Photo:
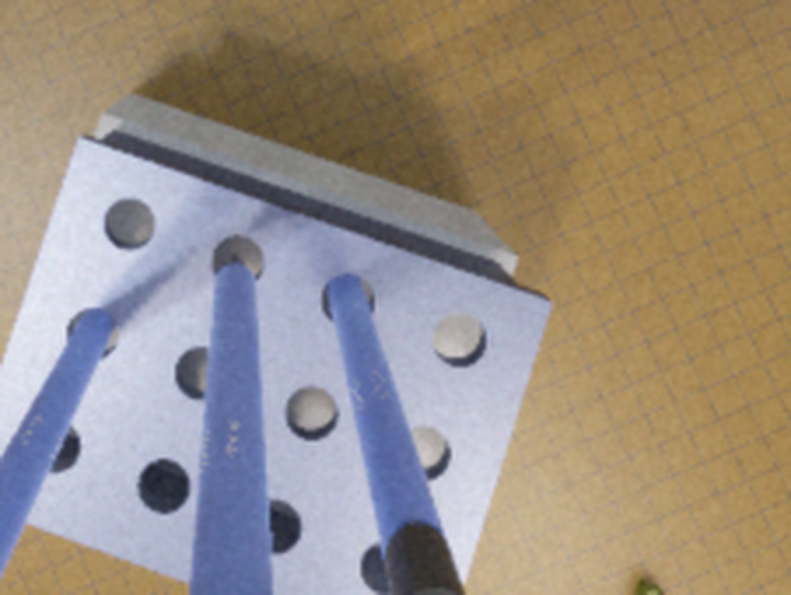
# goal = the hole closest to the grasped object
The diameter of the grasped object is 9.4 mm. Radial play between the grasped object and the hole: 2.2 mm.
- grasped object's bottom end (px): [235, 254]
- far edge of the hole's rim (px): [234, 289]
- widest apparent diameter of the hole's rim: 55 px
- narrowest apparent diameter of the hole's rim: 53 px
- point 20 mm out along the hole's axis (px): [235, 288]
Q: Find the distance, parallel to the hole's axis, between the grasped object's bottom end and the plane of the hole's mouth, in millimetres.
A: Can't tell exactly from this far: roughly 0 to 18 mm. A closer look would help.
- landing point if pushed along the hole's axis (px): [236, 245]
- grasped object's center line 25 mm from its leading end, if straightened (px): [231, 289]
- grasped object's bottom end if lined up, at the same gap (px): [236, 272]
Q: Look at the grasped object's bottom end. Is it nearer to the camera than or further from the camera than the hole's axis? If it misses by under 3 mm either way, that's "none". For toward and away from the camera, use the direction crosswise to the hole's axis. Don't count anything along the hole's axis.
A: nearer
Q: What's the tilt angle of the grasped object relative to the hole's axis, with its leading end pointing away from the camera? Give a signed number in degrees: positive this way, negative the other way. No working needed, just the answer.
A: -1
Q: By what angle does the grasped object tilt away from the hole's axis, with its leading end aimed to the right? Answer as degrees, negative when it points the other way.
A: -2
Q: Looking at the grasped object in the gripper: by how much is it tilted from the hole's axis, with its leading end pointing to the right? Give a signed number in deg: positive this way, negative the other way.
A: -2
